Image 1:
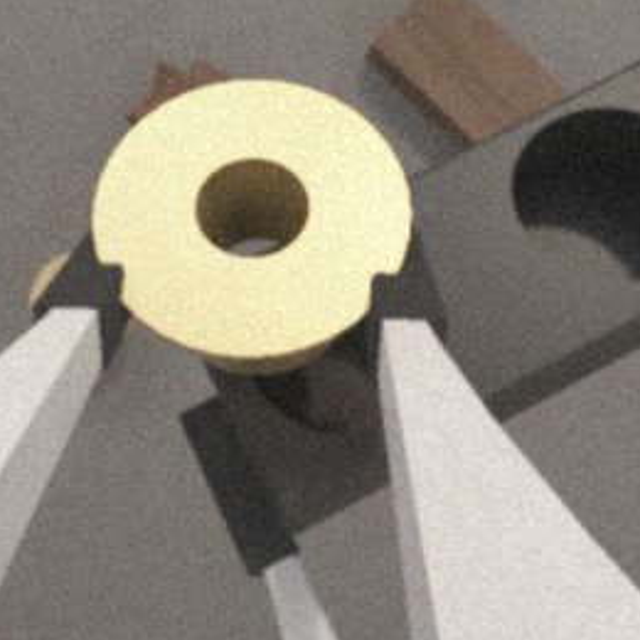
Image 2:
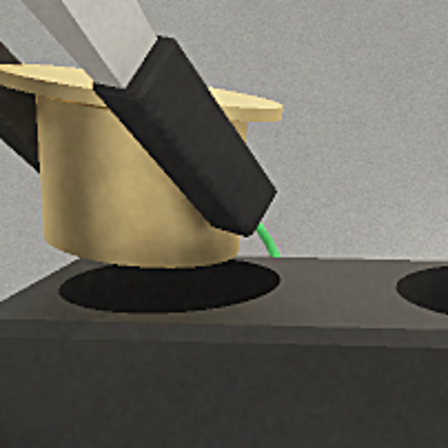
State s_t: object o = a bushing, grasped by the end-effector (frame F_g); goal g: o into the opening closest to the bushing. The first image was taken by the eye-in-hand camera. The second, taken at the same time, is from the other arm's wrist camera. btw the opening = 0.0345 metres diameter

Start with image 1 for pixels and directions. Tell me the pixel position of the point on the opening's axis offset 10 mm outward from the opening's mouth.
(338, 311)
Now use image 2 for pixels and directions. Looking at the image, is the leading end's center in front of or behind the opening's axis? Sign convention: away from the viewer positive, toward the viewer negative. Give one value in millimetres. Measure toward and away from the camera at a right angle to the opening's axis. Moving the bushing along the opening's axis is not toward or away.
15.4
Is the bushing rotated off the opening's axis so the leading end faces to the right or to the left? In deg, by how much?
Left, 7 deg
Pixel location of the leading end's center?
(145, 240)
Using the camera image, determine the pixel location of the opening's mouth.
(173, 281)
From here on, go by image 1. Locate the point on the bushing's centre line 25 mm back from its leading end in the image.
(252, 208)
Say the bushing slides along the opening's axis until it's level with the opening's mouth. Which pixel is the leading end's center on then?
(262, 290)
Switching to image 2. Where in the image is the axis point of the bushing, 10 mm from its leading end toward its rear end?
(145, 183)
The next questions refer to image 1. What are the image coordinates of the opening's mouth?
(342, 331)
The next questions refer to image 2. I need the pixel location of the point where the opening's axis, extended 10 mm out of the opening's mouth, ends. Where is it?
(167, 219)
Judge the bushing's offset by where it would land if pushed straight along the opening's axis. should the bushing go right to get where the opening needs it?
yes
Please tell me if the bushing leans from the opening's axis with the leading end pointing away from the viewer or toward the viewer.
Away
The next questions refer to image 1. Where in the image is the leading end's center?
(259, 282)
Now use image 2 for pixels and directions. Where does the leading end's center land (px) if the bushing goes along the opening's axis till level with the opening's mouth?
(148, 261)
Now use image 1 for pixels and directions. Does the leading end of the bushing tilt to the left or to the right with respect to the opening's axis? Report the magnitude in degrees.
Left, 7 deg
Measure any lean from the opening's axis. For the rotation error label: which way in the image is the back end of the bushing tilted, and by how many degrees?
Right, 7°
